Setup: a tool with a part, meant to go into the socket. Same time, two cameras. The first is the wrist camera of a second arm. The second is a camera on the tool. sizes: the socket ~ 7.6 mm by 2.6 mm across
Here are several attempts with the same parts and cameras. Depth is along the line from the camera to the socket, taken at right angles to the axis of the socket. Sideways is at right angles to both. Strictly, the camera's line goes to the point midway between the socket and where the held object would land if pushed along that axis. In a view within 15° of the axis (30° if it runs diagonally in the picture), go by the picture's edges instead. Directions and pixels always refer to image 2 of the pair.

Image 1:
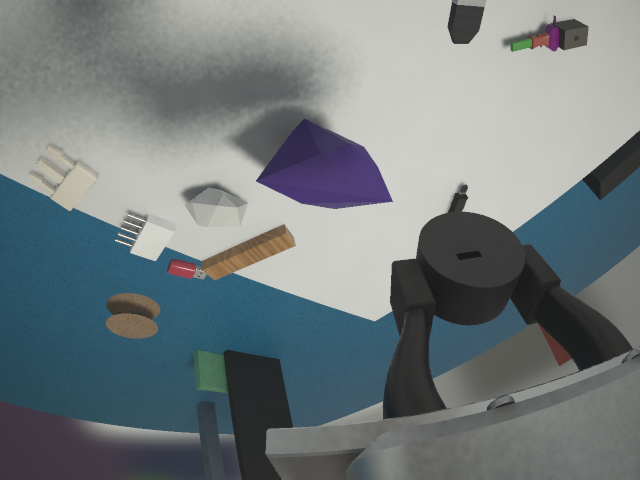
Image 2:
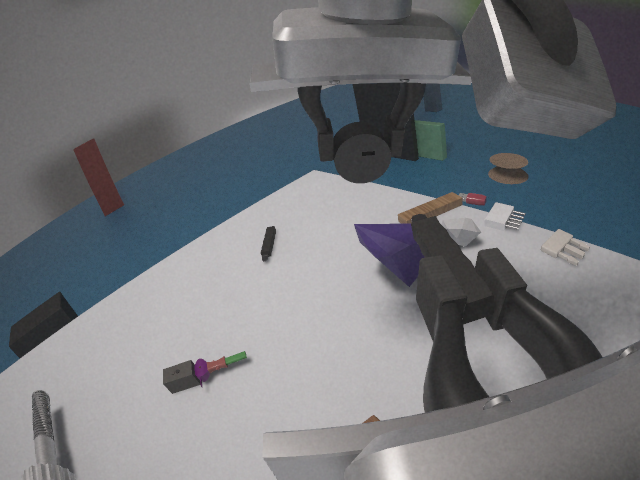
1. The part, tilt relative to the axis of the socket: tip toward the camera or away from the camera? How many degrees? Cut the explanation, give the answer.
away, 15°
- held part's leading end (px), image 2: [416, 215]
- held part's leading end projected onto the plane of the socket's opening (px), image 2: [386, 153]

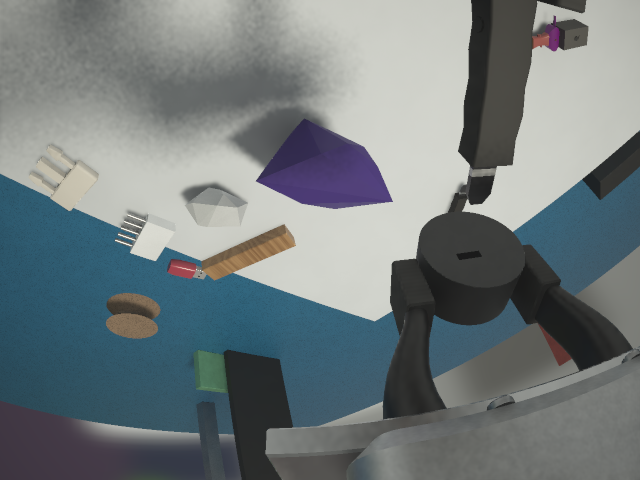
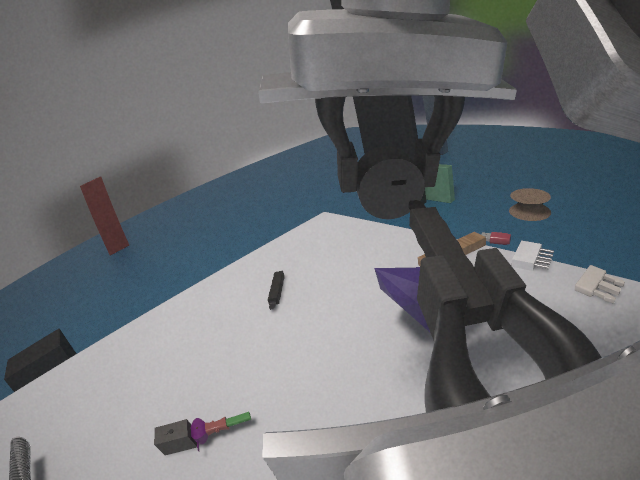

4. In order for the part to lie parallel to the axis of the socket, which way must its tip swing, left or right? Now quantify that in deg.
0°

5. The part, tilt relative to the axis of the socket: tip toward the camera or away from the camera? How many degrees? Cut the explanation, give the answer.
0°
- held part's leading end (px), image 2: [413, 201]
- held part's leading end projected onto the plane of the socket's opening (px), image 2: [402, 183]

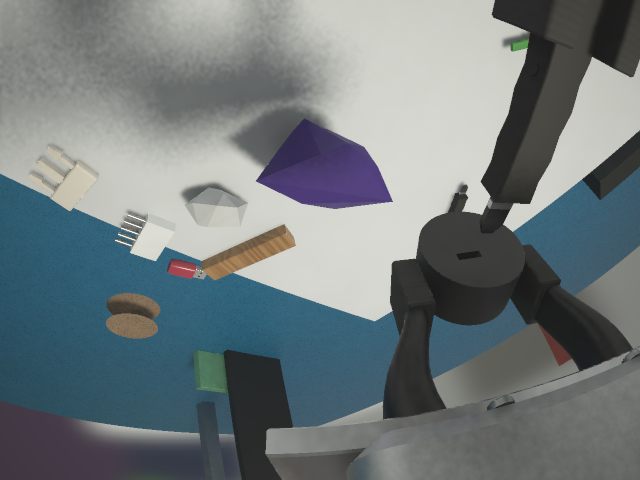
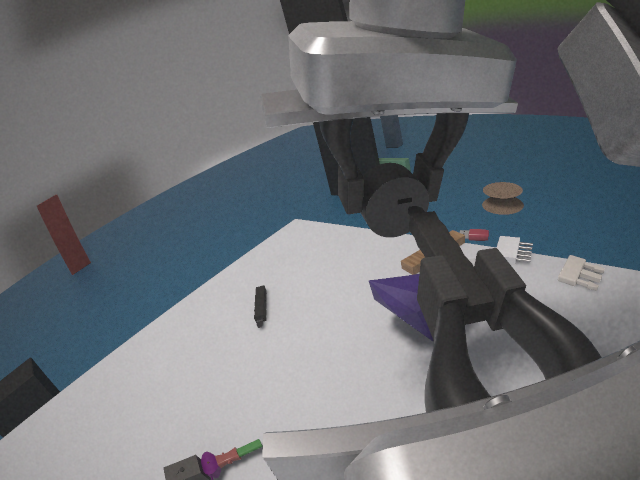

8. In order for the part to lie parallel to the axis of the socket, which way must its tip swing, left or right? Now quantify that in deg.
left, 4°

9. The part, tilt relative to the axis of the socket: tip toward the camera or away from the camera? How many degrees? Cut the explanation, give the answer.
away, 8°
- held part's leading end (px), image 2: [412, 206]
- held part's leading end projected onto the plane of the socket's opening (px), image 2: [402, 195]
